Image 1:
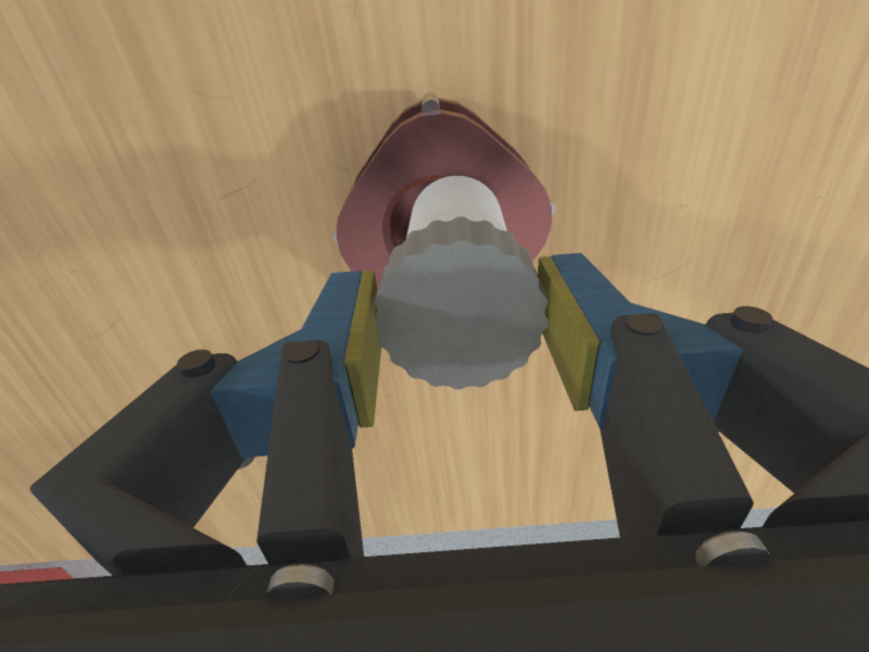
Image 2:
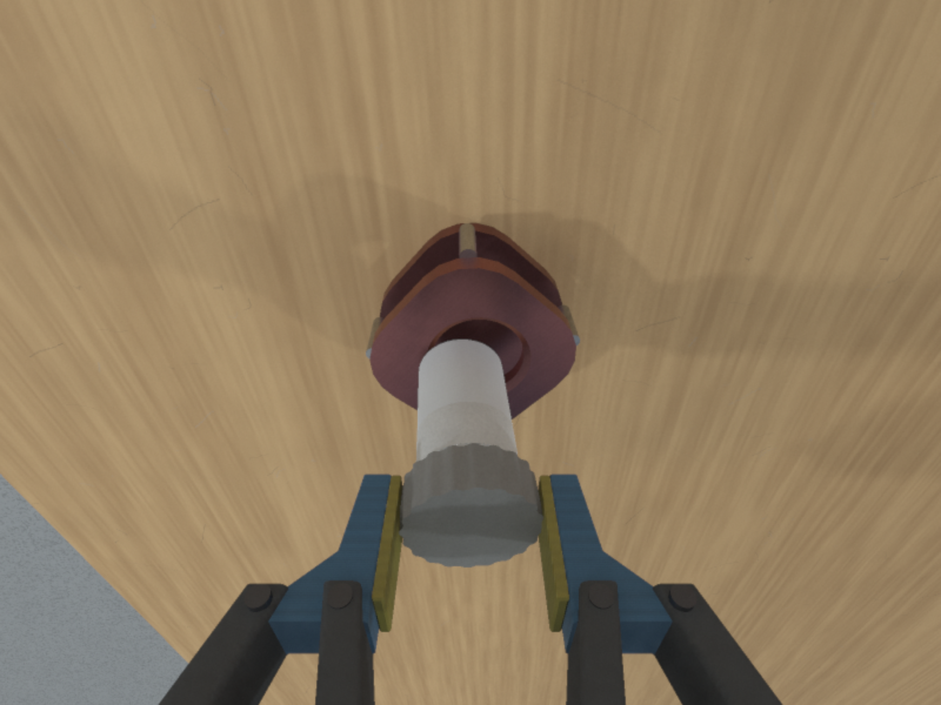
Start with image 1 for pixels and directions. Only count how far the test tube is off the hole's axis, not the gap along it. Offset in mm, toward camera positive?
2.9 mm
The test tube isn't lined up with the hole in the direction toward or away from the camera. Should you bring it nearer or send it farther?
Farther
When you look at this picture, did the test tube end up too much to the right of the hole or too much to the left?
right
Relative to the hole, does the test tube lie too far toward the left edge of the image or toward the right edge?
It lies too far toward the right edge.
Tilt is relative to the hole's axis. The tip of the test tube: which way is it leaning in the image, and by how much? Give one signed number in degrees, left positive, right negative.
-2°
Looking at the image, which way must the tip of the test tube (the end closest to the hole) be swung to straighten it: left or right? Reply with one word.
left
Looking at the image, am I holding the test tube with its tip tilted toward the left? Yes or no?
No
